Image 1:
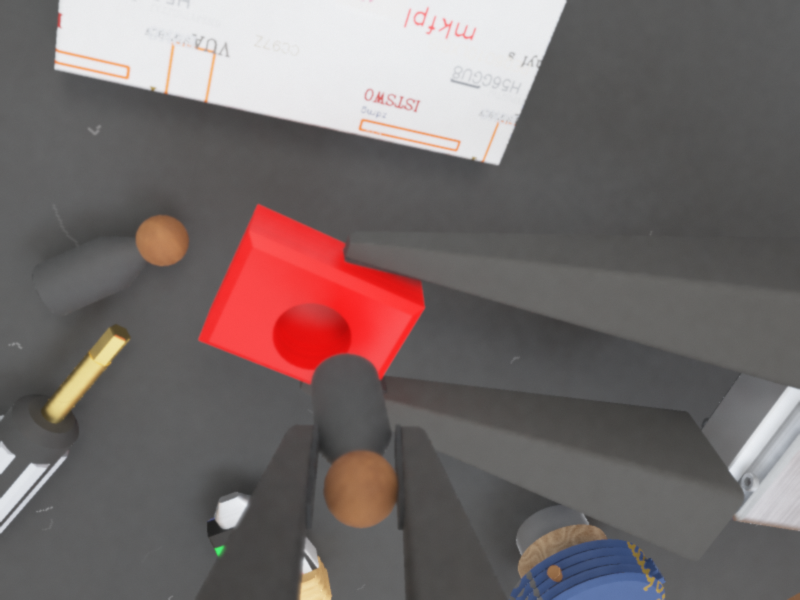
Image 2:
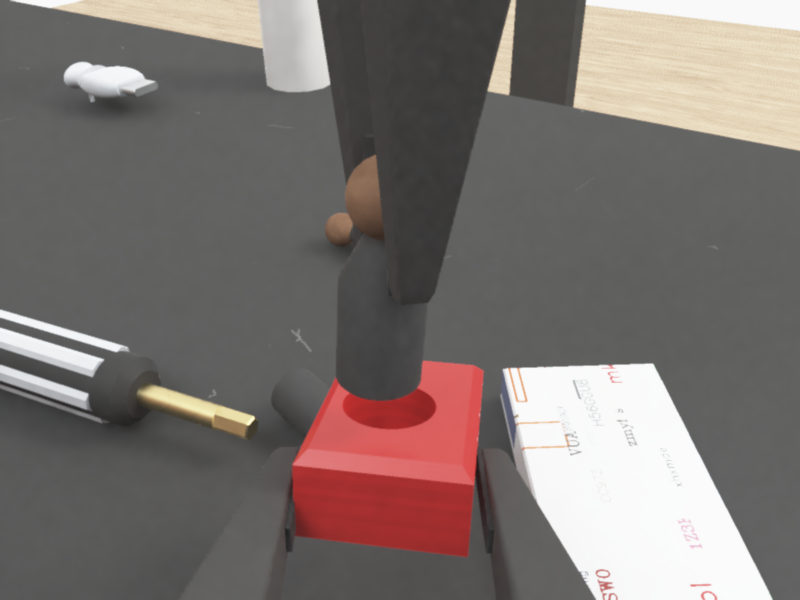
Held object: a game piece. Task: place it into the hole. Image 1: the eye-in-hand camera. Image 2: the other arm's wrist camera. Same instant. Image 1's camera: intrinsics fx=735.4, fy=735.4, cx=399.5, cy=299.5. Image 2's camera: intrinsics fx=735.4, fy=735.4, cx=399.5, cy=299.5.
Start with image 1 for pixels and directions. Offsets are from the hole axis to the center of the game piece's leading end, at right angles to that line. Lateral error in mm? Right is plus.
7.7 mm
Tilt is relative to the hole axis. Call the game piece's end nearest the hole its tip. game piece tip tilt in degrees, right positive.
-7
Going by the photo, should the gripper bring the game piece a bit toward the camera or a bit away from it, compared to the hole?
A bit toward the camera, 3.7 mm.
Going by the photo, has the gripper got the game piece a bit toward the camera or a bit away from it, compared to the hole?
A bit away from the camera, 3.7 mm.
